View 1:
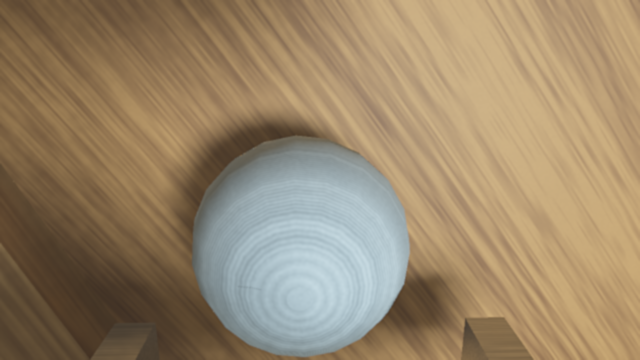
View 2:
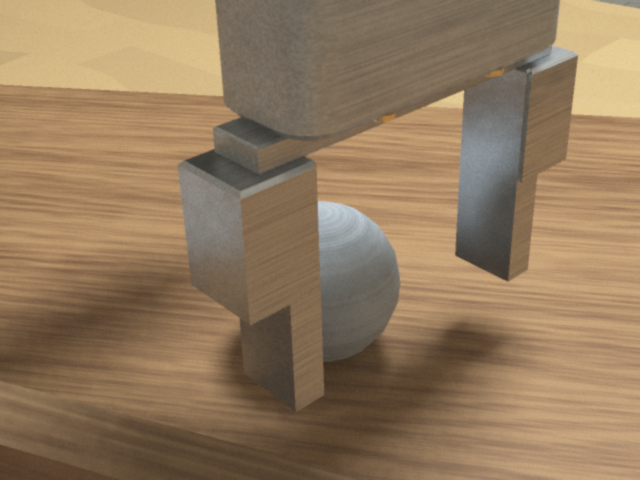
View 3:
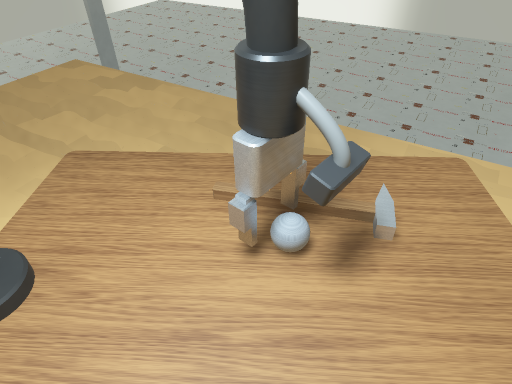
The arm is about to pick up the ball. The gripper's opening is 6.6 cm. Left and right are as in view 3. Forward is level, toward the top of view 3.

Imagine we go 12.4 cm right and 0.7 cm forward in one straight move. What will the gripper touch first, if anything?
The ball
